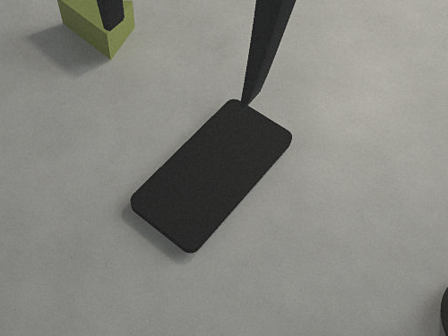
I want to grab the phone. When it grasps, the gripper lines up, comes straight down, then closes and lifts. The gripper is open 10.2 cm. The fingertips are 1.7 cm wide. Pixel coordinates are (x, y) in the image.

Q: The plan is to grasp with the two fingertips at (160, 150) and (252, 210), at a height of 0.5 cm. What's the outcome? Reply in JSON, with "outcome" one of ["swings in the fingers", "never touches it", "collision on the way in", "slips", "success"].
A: {"outcome": "success"}
